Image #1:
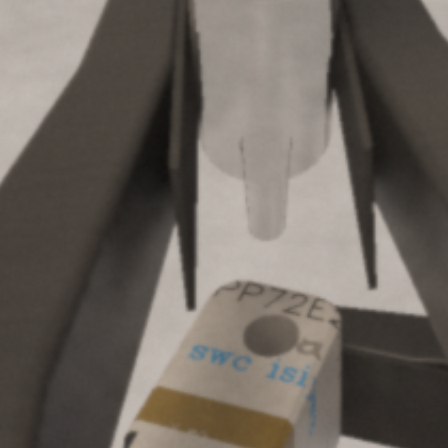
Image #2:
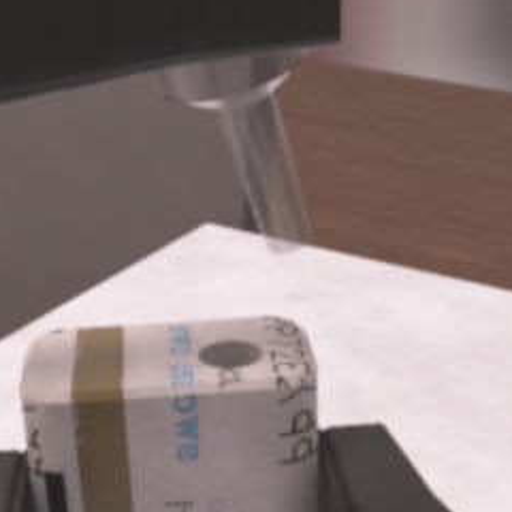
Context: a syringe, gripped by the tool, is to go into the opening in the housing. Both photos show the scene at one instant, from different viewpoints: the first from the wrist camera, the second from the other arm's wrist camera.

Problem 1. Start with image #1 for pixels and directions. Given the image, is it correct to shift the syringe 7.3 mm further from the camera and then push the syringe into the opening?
Not yet. That move goes the wrong way. Swing the syringe's tail end 17° further from the camera, pivoting on its tip. Shift the syringe 7.3 mm nearer to the camera. Then guide it straight in.
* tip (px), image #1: [266, 224]
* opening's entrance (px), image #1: [271, 335]
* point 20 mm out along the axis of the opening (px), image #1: [267, 202]
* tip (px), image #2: [289, 242]
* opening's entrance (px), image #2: [230, 354]
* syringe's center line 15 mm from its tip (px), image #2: [247, 108]
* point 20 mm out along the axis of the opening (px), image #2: [222, 165]
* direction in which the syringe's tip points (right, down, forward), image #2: [0.26, 0.78, 0.57]
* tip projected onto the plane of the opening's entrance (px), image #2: [291, 338]
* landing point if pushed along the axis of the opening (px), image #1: [269, 292]
